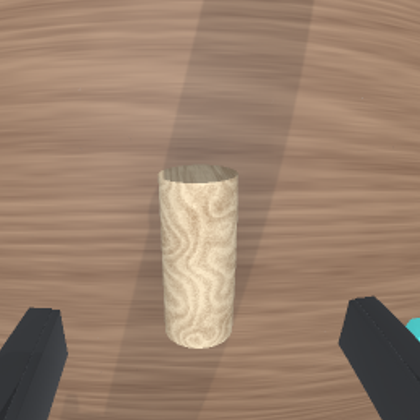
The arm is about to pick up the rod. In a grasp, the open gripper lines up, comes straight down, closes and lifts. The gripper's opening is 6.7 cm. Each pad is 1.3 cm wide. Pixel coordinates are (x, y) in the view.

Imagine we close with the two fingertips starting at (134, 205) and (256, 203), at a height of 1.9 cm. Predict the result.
It's held firmly, and lifts cleanly.
